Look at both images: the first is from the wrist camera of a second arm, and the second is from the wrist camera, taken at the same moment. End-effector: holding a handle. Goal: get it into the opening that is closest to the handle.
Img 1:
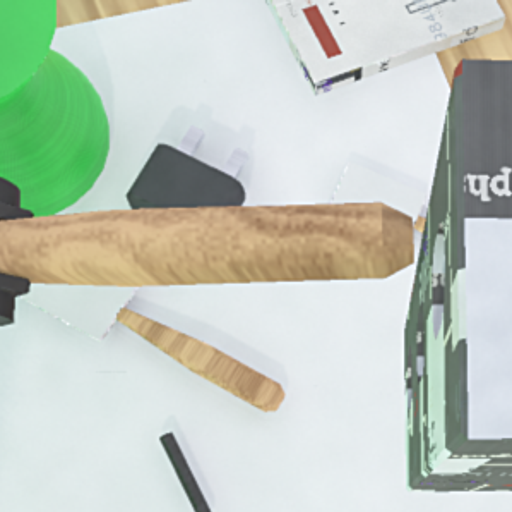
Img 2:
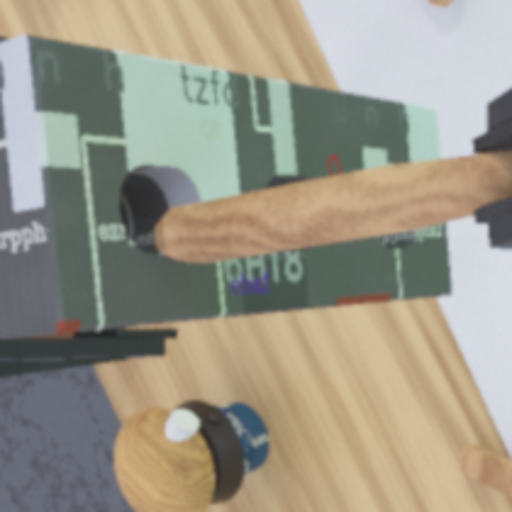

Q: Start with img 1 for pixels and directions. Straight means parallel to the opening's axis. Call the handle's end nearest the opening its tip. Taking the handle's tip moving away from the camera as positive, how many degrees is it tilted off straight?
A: -3°

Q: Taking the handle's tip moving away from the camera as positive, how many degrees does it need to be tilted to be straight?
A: 3°

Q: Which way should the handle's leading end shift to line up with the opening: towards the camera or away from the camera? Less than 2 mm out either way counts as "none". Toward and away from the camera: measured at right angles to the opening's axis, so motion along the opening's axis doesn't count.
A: none

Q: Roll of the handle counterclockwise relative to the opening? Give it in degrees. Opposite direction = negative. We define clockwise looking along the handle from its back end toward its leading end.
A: -3
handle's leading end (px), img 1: [413, 240]
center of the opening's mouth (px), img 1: [437, 283]
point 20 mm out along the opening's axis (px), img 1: [291, 281]
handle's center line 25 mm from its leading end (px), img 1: [227, 246]
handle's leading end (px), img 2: [171, 238]
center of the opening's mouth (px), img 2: [163, 210]
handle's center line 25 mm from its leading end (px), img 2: [310, 214]
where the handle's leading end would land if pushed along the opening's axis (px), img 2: [154, 241]
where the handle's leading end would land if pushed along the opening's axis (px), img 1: [439, 241]

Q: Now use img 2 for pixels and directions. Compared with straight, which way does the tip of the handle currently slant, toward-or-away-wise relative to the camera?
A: Toward the camera
